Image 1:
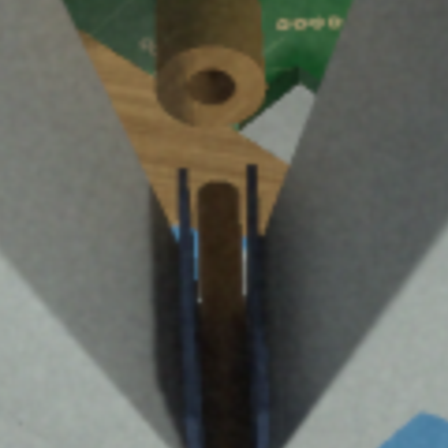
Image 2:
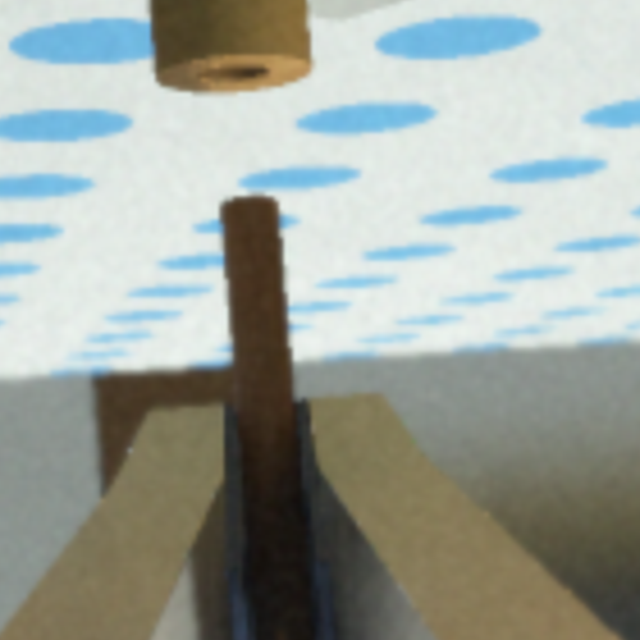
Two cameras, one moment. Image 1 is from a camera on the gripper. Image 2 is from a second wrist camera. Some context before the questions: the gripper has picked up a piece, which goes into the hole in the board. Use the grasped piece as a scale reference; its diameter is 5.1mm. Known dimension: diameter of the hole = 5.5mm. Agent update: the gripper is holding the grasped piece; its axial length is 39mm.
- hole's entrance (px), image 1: [210, 88]
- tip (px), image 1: [218, 193]
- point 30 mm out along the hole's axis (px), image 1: [218, 289]
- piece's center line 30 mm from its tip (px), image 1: [226, 405]
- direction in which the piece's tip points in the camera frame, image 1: [-0.08, -0.75, 0.66]
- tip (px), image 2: [248, 200]
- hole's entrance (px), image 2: [234, 74]
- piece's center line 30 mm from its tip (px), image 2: [278, 556]
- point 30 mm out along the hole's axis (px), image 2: [265, 448]
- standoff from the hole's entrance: 8.7 mm
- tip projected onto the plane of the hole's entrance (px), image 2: [240, 97]
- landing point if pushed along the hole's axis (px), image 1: [215, 140]
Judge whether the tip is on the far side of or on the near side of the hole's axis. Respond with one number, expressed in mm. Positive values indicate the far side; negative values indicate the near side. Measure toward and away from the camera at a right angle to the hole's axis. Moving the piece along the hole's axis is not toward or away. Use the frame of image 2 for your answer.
+8.3
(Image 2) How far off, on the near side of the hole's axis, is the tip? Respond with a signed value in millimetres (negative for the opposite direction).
-8.3
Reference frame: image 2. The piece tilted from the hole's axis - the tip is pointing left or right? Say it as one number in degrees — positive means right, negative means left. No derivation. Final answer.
0
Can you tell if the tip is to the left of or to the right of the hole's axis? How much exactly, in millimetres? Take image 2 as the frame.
right, 0.3 mm
